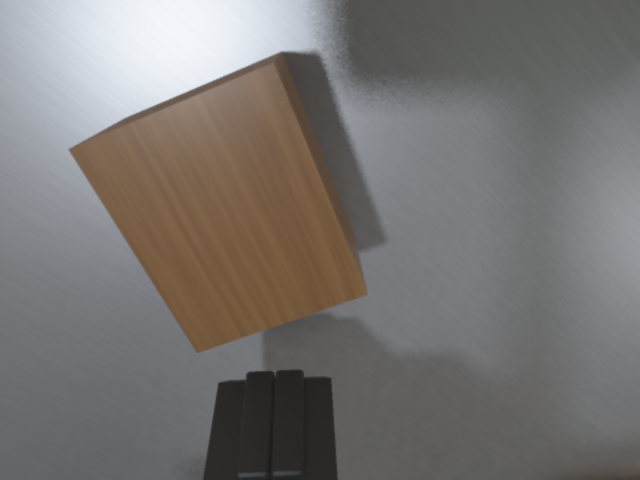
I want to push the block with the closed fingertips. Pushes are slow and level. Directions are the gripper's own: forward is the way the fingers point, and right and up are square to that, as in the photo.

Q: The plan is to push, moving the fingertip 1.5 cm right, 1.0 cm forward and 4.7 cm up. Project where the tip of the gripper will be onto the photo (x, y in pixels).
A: [336, 215]

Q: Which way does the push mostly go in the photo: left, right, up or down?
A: up

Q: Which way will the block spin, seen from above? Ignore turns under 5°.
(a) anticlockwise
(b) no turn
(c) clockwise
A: a

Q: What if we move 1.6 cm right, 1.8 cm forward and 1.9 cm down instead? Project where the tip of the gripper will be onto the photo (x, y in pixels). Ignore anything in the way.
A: [337, 381]

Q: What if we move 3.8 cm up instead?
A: [263, 285]

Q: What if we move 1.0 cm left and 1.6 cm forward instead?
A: [245, 347]

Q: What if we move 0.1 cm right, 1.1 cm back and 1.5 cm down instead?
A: [286, 472]

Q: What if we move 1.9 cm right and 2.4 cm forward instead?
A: [347, 321]

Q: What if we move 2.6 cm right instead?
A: [383, 394]

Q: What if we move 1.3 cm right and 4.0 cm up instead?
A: [330, 273]

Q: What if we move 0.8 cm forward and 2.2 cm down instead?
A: [285, 417]
